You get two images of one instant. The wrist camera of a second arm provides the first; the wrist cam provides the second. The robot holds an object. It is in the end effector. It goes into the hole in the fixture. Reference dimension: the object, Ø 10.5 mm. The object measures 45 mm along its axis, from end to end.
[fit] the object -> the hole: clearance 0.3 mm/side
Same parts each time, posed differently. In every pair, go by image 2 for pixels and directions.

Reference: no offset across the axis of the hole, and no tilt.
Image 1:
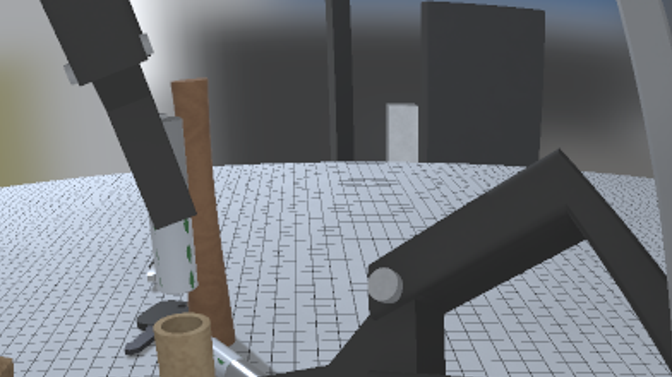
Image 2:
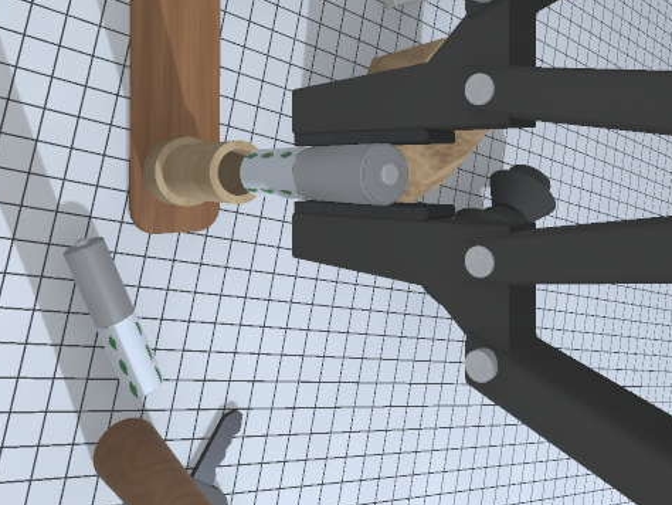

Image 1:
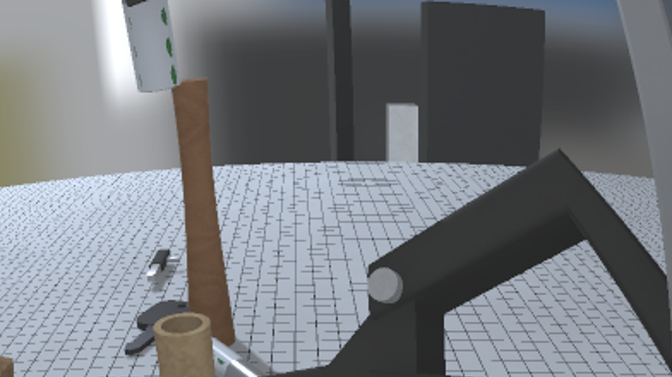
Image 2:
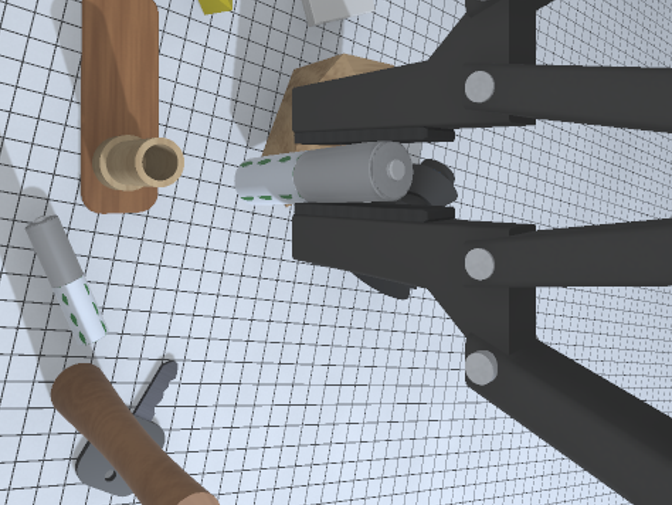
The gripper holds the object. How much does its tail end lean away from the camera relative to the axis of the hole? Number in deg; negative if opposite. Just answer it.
4
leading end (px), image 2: (254, 181)
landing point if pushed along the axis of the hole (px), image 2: (157, 177)
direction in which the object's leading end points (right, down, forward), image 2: [-0.65, 0.06, 0.76]
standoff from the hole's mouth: 61.7 mm

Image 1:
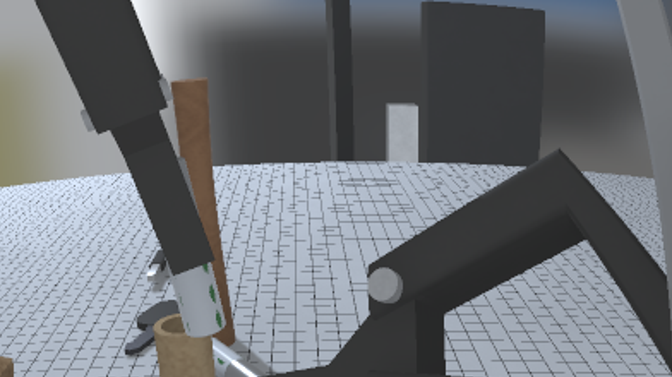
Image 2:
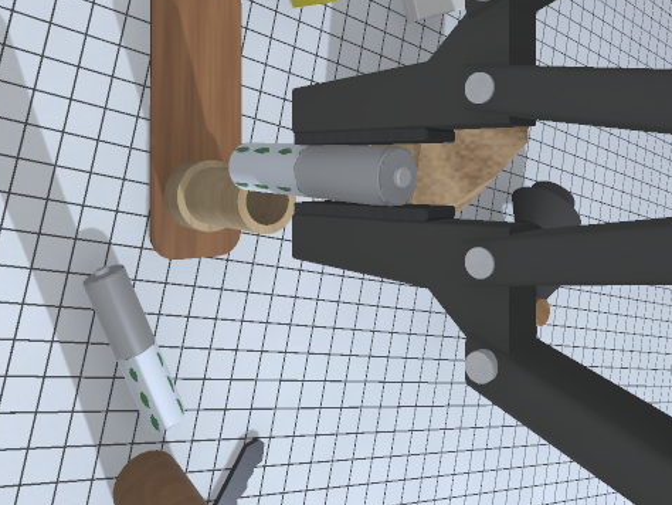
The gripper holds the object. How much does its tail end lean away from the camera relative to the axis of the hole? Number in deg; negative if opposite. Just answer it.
8
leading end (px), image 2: (247, 166)
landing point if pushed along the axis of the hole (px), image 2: (245, 166)
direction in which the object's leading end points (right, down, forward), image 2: [-0.70, -0.04, 0.71]
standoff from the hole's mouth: 1.3 mm
